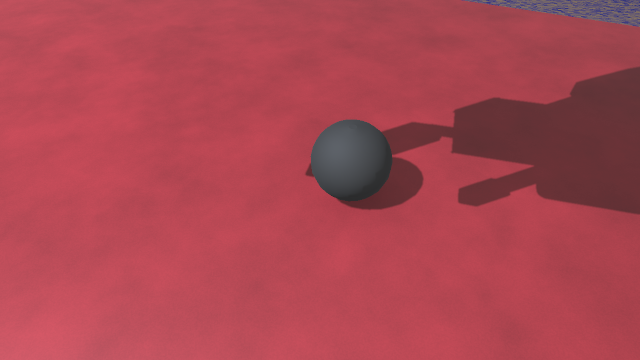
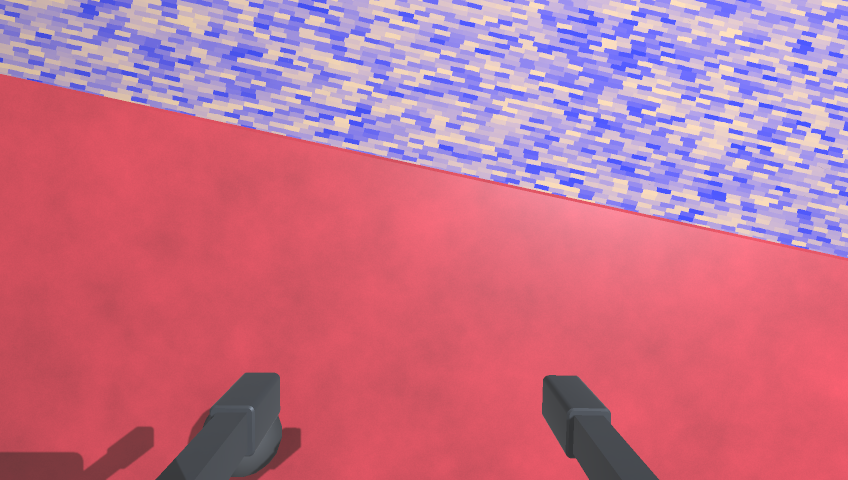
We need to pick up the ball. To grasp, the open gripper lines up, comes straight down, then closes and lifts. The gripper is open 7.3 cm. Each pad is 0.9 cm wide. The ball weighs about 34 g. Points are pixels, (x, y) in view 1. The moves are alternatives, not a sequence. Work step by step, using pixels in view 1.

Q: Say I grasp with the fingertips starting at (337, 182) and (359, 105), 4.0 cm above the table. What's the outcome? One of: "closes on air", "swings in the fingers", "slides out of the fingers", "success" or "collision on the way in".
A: Way in: clear.
The fingers overlap it by 0.8 cm from their tips.
They meet a corner or a slope.
That's too steep for friction to hold.
Answer: slides out of the fingers

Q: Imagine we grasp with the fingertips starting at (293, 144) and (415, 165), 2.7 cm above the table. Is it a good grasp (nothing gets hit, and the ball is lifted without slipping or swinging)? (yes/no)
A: Way in: clear.
The fingers overlap it by 2.0 cm from their tips.
Width at the pads: 4.5 cm
Once gripped, the pads press on it about 10° from head-on.
Weight: about 34 g
Center of mass: (351, 160), 0.1 cm horizontally from the middle of where it's gripped
The pads can hold that.
Answer: yes
